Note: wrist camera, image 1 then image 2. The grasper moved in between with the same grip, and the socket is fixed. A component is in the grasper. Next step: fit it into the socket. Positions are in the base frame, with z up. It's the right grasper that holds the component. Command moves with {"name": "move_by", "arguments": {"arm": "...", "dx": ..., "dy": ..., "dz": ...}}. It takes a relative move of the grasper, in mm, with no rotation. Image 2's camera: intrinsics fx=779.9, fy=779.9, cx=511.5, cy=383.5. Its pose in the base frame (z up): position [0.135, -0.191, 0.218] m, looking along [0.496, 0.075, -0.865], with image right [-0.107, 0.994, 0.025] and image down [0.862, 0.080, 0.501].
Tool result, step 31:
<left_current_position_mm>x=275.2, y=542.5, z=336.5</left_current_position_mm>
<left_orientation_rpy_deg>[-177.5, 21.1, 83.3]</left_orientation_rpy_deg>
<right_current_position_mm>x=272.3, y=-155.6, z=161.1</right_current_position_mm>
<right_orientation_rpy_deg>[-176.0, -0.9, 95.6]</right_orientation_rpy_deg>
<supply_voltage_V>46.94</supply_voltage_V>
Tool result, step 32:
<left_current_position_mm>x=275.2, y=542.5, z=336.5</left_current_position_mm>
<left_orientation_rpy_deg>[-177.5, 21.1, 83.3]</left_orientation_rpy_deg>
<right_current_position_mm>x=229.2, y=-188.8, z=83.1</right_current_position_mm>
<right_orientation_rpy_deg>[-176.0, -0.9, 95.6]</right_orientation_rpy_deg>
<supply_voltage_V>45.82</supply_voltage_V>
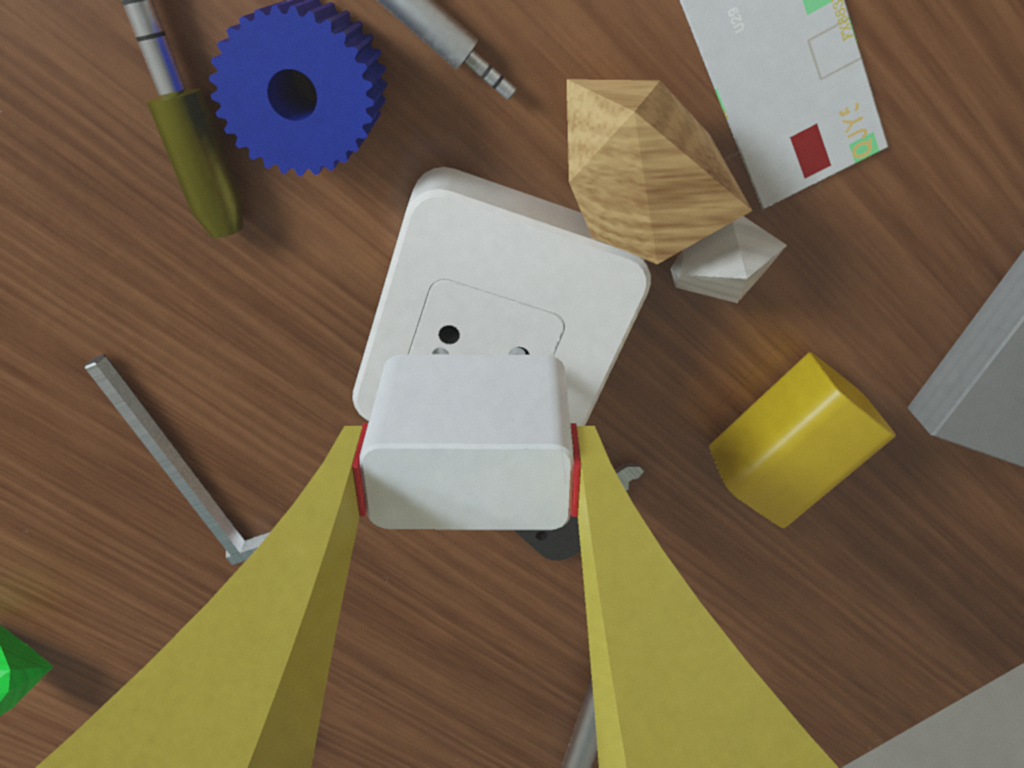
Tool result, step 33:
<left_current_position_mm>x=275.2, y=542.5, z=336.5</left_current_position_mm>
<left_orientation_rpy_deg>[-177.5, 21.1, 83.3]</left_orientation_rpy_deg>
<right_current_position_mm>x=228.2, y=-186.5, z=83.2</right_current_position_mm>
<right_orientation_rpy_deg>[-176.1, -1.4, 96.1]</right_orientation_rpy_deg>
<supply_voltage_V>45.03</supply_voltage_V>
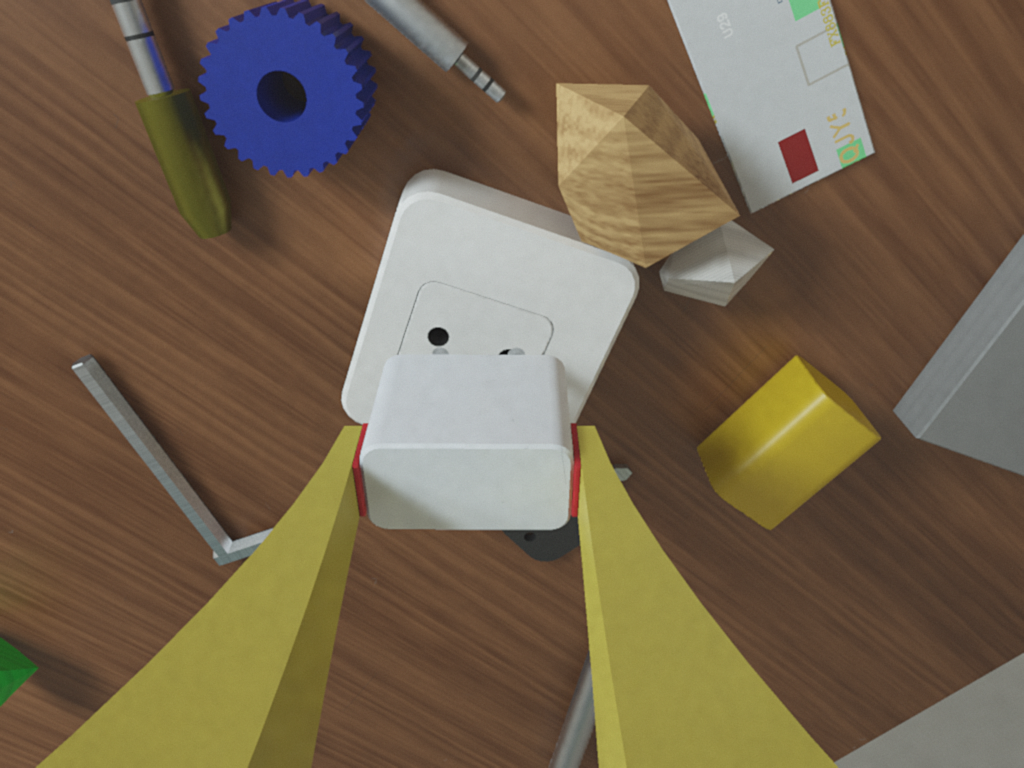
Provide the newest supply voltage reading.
45.03 V
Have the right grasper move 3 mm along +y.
{"name": "move_by", "arguments": {"arm": "right", "dx": 0.0, "dy": 3.0, "dz": 0.0}}
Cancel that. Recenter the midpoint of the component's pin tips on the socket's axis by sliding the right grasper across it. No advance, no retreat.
{"name": "move_by", "arguments": {"arm": "right", "dx": 1.5, "dy": -1.3, "dz": 0.0}}
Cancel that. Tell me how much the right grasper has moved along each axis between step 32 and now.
x=-1.0, y=2.3, z=0.1
